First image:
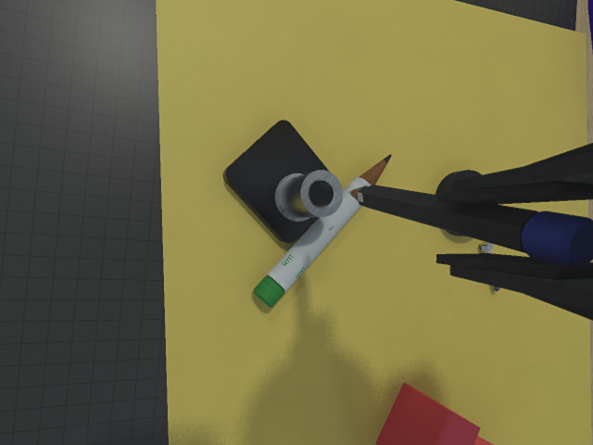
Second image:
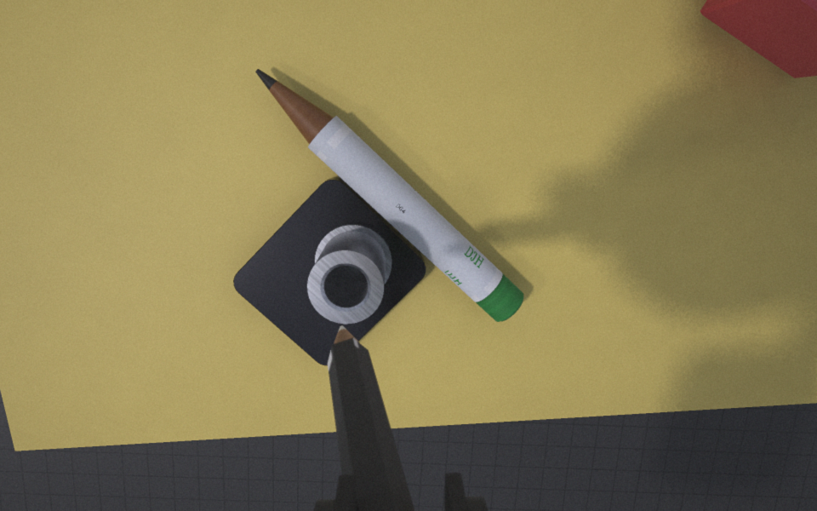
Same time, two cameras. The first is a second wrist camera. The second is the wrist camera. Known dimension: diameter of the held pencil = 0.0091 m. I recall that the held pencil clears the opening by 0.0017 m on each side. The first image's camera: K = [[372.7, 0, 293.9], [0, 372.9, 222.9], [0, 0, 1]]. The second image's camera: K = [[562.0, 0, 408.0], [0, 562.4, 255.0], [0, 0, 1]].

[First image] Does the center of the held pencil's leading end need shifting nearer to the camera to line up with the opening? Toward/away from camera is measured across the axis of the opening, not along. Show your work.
The first image: leading end at [349, 191], opening at [322, 193]
The second image: leading end at [341, 327], opening at [345, 287]
Let g be the gap along the axis, d the offset away from the first image's camera, and s the offset downward in the first image
s ≈ 1.1 mm
In the first image it looks 10.6 mm out along the axis: 0.45 g + 0.89 d - 0.01 s = 10.6
In the second image it looks 9.3 mm out along the axis: 0.3 g - 0.84 d - 0.46 s = 9.3
Solving: g = 27.3 mm, d = -1.9 mm
Answer: no
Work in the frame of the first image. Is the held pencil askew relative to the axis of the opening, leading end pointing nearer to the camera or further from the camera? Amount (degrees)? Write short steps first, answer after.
If it were straight, the held pencil would be seen about 31° from end-on
It's seen about 26° from end-on
Its back end leans 31 - 26 = 5° nearer to the camera, so its leading end points further from the camera
Answer: 5 degrees further
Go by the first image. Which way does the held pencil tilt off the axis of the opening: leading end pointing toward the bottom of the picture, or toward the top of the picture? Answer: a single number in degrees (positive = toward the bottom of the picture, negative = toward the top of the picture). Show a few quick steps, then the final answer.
Leading end at [349, 191]
50 mm back along its center line: [431, 210]
If it were straight, that would be at [444, 177]
The difference has a component of 29.8 px toward the bottom of the picture
At about 3.74 px/mm, that's 29.8 / 3.74 = 8.0 mm
Its back end leans asin(8.0 / 50) = 9° that way, so its leading end points toward the top of the picture
Answer: -9
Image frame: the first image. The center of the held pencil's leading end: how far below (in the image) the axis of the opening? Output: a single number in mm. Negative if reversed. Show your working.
Leading end at [349, 191], opening at [322, 193]
Gap along the axis ≈ 27.5 mm
Pushed straight in, it lands at [318, 196]
Its miss has a component of 2.4 px toward the bottom of the picture
Scale that way ≈ 2.17 px/mm
Offset = 2.4 / 2.17 = 1.1 mm
Answer: 1.1
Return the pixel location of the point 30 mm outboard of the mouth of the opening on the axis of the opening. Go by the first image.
[356, 187]
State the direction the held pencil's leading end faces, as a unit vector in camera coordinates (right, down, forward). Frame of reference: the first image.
[-0.30, -0.18, 0.94]
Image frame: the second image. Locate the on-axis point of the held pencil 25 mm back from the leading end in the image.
[352, 380]
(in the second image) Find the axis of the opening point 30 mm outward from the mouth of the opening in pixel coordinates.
[334, 324]
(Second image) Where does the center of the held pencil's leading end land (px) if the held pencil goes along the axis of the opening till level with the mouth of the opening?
[350, 293]
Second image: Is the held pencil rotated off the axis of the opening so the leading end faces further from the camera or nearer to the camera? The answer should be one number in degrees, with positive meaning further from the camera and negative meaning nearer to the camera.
-1
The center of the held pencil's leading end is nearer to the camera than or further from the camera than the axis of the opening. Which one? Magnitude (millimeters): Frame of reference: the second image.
1.2 mm further
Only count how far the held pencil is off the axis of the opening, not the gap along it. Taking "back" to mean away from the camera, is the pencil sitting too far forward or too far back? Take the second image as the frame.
too far back
